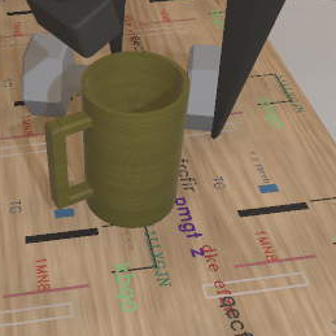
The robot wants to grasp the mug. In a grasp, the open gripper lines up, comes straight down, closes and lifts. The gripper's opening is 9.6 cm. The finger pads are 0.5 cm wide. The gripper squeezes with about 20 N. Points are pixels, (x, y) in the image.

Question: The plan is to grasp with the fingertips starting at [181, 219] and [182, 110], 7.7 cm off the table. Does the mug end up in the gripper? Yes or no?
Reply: No
